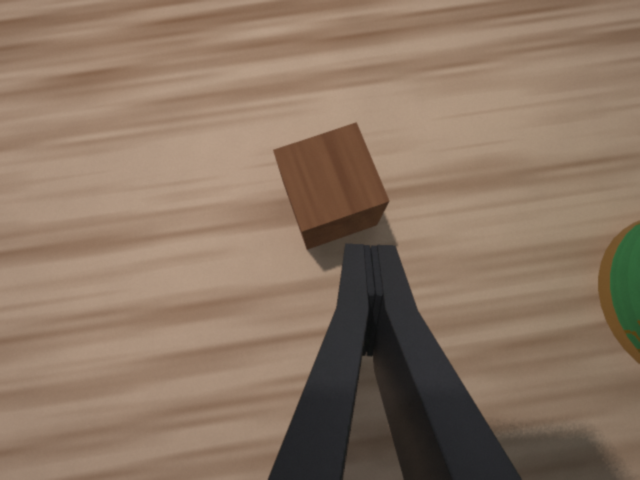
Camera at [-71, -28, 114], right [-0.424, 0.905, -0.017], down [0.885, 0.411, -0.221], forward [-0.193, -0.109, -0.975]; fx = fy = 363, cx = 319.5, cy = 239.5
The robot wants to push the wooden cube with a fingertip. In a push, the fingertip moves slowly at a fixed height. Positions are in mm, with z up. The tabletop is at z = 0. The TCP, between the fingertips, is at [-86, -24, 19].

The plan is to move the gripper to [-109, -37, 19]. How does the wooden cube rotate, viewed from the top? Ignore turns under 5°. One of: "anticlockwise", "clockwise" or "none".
anticlockwise

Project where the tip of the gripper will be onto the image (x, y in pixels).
[356, 180]

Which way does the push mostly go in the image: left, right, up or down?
up

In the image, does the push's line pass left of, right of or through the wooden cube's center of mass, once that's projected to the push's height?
Right of it

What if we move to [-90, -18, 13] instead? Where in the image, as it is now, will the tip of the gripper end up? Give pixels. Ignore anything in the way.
[387, 275]
